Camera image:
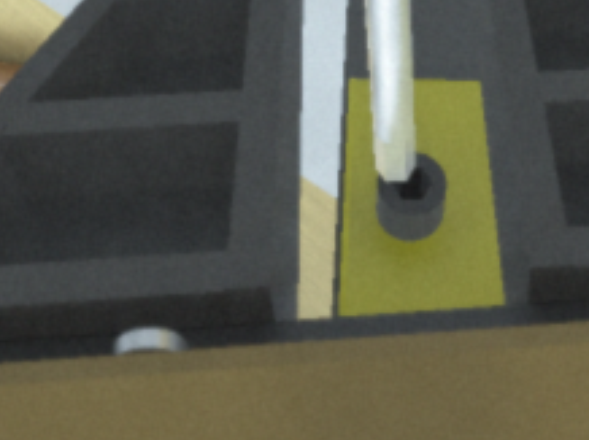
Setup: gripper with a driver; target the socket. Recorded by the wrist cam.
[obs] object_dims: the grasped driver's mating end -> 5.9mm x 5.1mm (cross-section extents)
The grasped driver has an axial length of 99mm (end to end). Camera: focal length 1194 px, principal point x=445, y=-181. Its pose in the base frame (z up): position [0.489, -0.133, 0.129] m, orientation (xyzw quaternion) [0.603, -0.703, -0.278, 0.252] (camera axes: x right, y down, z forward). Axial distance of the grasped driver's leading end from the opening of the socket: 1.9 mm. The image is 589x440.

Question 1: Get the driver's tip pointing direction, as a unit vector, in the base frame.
[-0.99, 0.14, 0.09]
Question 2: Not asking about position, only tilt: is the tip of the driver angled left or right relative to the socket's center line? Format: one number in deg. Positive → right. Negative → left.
3
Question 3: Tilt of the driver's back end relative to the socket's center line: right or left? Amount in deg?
Left, 3°
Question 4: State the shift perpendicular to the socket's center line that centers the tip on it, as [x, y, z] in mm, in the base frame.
[-0.5, -2.5, 1.4]
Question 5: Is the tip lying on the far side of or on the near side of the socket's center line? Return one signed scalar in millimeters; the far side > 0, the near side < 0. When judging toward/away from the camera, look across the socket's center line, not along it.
1.3
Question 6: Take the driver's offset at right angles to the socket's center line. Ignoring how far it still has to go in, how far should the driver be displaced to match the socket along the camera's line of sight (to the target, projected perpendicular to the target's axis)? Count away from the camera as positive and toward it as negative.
-1.3 mm
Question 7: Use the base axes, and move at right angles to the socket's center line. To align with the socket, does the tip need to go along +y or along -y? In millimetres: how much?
-y, 2.5 mm
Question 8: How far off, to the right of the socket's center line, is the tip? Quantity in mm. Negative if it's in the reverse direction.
-2.6
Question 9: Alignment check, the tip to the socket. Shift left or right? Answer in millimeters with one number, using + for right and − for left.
2.6
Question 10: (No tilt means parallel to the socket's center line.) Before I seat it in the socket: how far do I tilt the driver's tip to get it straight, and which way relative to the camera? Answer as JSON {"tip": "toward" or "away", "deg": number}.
{"tip": "away", "deg": 5}
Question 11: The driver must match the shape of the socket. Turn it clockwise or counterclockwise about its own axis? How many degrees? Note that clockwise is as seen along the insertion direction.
Clockwise, 3°
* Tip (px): x=395, y=167
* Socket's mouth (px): x=411, y=182
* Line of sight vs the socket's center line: 29°
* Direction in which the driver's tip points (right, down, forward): [0.00, 0.78, 0.63]
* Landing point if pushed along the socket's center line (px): x=395, y=174
